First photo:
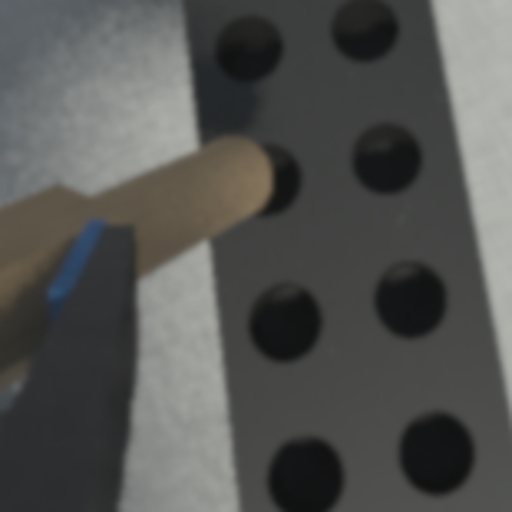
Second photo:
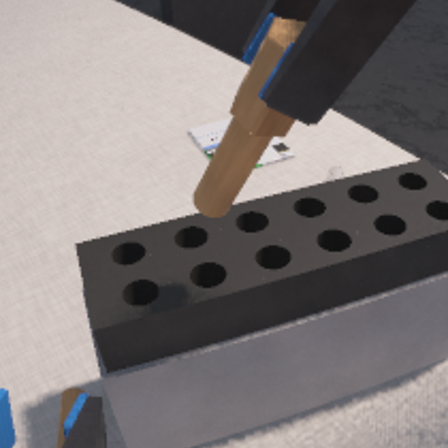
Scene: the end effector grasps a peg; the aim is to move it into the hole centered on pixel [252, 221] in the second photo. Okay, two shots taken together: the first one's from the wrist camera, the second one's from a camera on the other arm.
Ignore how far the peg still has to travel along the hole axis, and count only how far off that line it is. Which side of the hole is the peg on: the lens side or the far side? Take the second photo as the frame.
the lens side

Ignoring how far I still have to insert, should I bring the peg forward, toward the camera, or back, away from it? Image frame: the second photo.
I should bring it back.

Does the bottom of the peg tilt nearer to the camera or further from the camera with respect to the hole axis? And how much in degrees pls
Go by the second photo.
Further, 18 deg

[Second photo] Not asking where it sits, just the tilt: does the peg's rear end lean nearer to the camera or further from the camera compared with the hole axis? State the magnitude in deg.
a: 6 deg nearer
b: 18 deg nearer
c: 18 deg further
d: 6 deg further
b
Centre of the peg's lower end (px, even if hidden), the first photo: [238, 174]
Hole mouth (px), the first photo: [410, 299]
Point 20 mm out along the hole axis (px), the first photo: [412, 296]
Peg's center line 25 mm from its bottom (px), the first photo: [154, 217]
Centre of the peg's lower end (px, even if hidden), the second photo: [209, 203]
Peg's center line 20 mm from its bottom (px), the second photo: [231, 165]
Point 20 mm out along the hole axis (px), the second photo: [250, 179]
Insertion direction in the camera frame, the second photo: [0.05, 0.77, 0.64]
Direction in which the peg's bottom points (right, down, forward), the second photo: [-0.34, 0.52, 0.78]
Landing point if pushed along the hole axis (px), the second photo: [216, 275]
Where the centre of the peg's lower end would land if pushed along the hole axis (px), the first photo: [260, 196]

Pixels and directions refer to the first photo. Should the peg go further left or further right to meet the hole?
right
